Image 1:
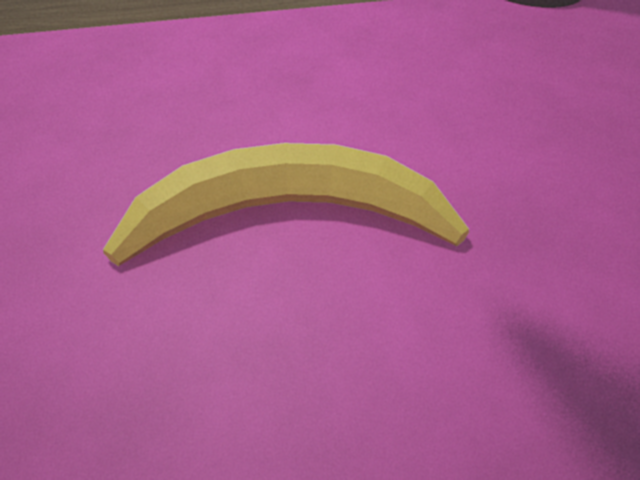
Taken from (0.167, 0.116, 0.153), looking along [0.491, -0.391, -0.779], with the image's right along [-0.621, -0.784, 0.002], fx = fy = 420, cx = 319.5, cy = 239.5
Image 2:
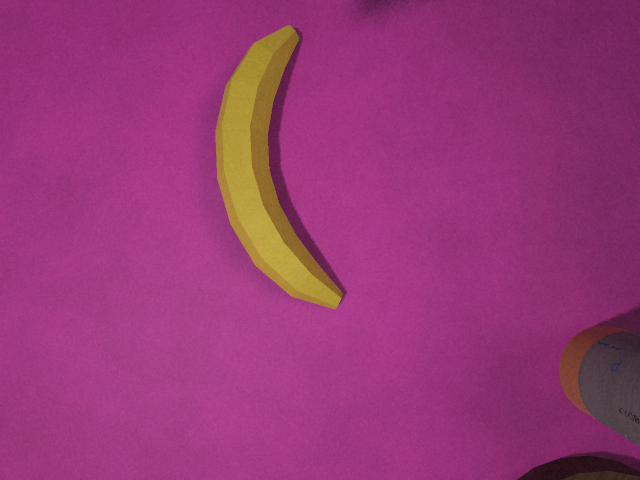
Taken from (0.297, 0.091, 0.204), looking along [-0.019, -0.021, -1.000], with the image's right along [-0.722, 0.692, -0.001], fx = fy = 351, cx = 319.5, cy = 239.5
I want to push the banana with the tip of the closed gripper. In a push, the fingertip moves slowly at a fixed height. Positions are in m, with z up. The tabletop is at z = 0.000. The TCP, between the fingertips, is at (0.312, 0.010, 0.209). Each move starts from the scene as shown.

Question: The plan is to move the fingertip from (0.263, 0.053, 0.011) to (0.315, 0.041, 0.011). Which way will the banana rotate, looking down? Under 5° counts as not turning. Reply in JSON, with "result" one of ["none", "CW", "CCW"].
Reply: {"result": "CW"}

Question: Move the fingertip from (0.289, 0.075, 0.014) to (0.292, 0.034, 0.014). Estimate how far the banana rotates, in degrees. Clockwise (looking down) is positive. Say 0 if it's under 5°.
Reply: 10
